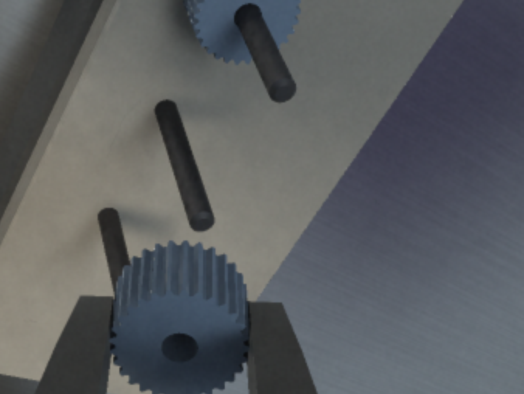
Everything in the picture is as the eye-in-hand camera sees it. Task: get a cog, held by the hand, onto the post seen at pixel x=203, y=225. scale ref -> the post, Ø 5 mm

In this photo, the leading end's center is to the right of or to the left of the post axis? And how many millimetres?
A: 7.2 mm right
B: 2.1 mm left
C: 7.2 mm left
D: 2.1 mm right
C
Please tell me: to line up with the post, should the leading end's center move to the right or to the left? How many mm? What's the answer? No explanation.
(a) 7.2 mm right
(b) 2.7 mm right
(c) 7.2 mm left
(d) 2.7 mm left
a
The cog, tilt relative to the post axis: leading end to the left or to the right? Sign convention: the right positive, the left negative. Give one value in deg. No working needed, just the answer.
+10
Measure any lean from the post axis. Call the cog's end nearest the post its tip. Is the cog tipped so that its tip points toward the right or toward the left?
Its tip points toward the right.
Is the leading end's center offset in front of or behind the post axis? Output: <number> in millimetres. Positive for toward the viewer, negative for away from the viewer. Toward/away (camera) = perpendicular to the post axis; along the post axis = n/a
+15.5
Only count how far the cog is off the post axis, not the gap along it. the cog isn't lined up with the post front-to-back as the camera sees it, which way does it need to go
back, away from the camera
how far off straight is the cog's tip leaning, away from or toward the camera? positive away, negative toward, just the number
+11°
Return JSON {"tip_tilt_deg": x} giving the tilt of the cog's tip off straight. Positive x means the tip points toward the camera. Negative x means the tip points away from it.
{"tip_tilt_deg": -11}
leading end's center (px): (181, 295)
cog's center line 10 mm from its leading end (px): (180, 334)
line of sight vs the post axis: 42 deg
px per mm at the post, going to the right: 5.2
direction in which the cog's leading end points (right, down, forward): [0.01, -0.59, 0.81]
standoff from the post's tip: 31.9 mm
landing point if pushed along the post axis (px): (147, 175)
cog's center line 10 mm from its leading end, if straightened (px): (193, 340)
